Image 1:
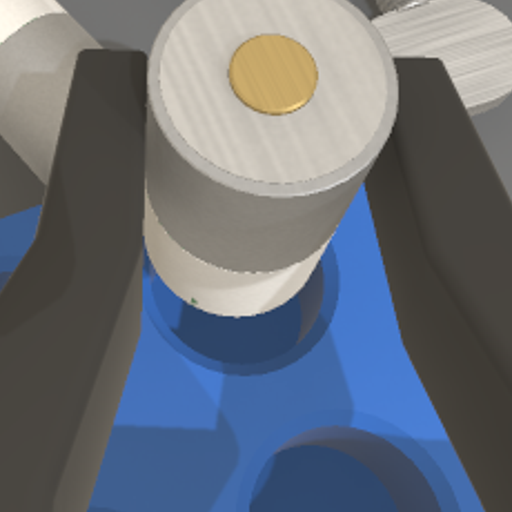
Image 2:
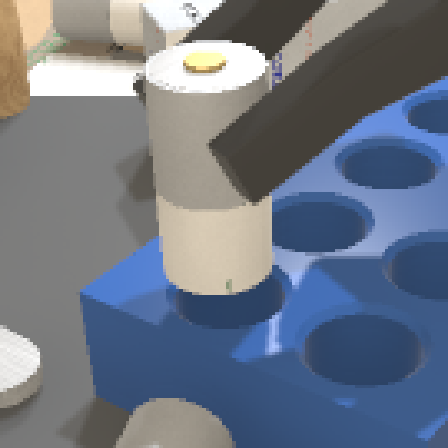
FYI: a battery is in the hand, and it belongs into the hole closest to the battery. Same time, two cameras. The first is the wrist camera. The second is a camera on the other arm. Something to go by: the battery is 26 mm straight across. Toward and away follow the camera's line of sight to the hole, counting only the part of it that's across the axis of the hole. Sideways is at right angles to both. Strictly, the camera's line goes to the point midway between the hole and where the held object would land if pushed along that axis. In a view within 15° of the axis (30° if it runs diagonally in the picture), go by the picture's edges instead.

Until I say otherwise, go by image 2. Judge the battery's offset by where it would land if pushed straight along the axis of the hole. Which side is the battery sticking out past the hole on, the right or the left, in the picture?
left

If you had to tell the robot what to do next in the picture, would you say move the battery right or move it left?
I'd say move it right.

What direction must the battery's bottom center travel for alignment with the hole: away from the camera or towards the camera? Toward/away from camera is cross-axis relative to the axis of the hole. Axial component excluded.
away
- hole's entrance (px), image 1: (237, 271)
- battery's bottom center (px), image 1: (231, 228)
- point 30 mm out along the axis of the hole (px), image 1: (260, 207)
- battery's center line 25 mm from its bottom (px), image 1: (248, 166)
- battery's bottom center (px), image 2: (218, 264)
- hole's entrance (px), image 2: (229, 290)
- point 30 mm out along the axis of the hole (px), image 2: (223, 181)
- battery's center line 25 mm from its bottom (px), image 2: (212, 171)
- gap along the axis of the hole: 10 mm
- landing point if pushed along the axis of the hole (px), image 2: (220, 298)
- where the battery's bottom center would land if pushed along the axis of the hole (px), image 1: (225, 248)
